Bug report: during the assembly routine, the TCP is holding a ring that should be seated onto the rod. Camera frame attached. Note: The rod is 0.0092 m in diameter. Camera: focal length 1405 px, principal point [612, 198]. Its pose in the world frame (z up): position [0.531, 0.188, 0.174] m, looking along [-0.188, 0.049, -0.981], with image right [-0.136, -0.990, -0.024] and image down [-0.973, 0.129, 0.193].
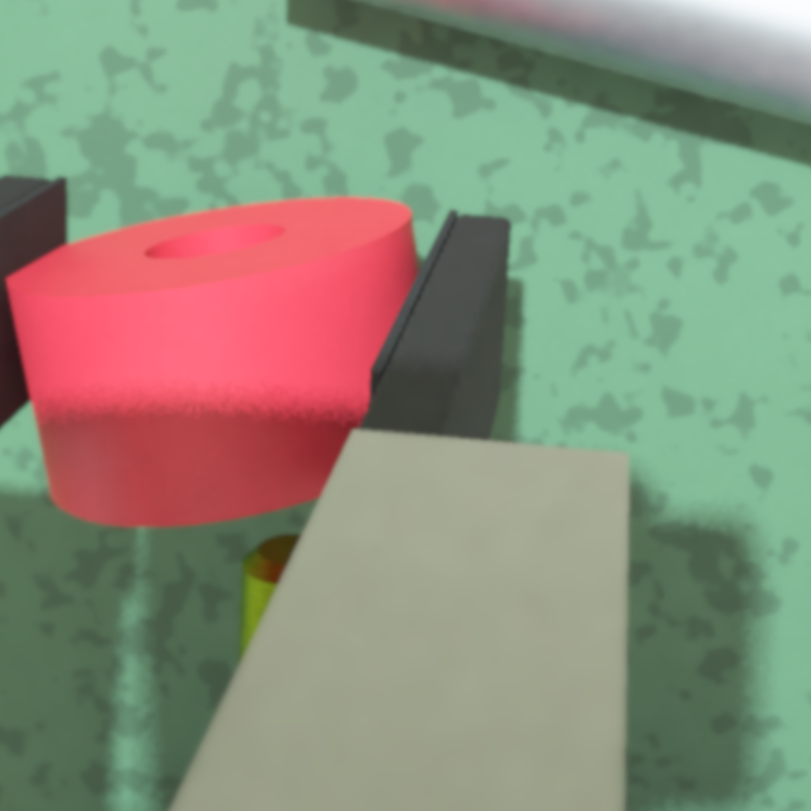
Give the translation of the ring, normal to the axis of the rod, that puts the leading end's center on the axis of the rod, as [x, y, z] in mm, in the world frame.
[-0.9, -4.0, -0.4]
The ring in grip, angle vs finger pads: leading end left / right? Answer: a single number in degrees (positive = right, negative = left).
11.6
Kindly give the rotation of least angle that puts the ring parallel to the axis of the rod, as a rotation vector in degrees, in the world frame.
[0, 0, -12]
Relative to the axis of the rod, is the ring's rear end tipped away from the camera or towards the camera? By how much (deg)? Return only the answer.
Away, 2.7°
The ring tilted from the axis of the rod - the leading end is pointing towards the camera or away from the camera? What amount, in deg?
Towards, 2.7°
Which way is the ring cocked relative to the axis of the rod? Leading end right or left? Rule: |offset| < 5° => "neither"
Right
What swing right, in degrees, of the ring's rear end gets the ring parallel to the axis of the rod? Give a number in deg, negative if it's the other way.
11.3
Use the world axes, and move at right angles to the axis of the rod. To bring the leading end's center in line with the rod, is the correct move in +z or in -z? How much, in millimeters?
-z, 0.4 mm
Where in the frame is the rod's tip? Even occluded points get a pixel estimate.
[293, 548]
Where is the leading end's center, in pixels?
[251, 445]
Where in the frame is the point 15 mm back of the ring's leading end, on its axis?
[223, 287]
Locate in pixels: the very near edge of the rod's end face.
[293, 564]
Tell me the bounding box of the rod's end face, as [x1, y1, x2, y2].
[257, 533, 328, 564]
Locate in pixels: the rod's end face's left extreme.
[257, 549]
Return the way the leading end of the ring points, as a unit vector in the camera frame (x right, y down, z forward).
[0.12, 0.97, 0.19]
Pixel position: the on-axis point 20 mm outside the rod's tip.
[302, 342]
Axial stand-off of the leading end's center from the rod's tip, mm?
9.9 mm
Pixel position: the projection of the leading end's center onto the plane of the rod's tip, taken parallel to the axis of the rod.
[248, 546]
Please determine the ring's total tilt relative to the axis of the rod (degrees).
11.6°
